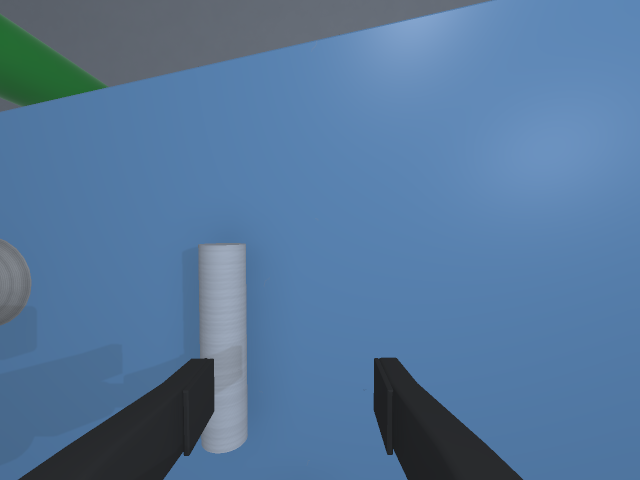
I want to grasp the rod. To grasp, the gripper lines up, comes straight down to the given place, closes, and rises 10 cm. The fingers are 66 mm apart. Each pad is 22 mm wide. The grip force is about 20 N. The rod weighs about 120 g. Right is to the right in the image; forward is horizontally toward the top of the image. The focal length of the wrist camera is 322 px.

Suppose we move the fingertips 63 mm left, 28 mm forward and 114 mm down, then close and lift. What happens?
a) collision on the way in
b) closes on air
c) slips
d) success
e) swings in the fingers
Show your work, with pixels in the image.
Open fingertips: (179, 276) and (266, 276)
Their height above the table: 15 mm
Way in: clear.
The fingers overlap it by 19 mm from their tips.
Width at the pads: 34 mm
Once gripped, the pads press on it head-on.
Weight: about 120 g
Center of mass: (223, 342), 50 mm horizontally from the middle of where it's gripped
The pads can hold that.
Answer: d

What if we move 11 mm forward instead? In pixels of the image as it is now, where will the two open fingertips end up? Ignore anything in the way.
(214, 357) and (373, 357)

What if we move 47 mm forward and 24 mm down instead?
(229, 265) and (365, 265)
